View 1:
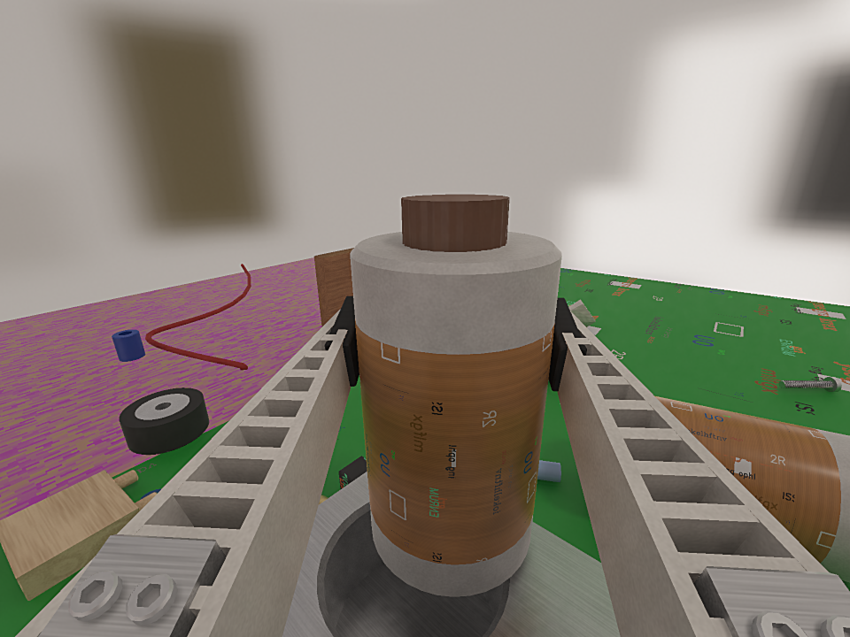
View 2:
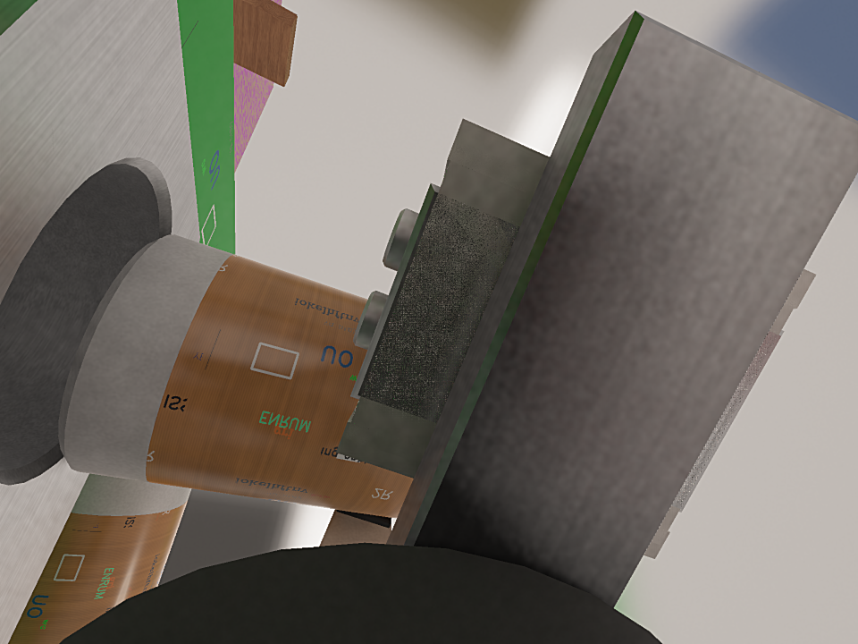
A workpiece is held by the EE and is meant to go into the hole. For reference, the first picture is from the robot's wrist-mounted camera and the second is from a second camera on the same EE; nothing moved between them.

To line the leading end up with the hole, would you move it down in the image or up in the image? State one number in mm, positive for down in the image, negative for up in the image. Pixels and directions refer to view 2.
-4.8
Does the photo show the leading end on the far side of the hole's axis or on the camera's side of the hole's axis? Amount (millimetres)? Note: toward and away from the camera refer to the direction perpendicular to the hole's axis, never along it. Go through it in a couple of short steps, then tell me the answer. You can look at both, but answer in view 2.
View 2: leading end at (129,344), hole at (103,315)
View 1: leading end at (450,522), hole at (413,561)
Let g be the gap along the axis, d the offset away from view 2's camera, and s the offset downward in view 2
s ≈ 4.8 mm
In view 2 it looks 6.9 mm out along the axis: 0.95 g + 0.31 d - 0.01 s = 6.9
In view 1 it looks 14.0 mm across the axis (right is positive): 0.5 d + 0.86 s = 14.0
Solving: g = 0.9 mm, d = 19.7 mm
=> Far side, 19.7 mm
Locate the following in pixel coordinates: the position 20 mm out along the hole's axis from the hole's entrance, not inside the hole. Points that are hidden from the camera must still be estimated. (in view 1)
(412,516)
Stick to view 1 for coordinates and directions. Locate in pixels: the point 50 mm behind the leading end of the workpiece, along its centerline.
(451,406)
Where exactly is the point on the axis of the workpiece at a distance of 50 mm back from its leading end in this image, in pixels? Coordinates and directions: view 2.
(331,394)
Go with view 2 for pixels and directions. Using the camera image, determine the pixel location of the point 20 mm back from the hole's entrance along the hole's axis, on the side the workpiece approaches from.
(211,343)
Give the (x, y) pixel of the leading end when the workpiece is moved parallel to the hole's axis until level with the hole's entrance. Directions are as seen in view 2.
(125,343)
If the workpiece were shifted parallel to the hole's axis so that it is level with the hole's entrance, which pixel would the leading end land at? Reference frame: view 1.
(450,523)
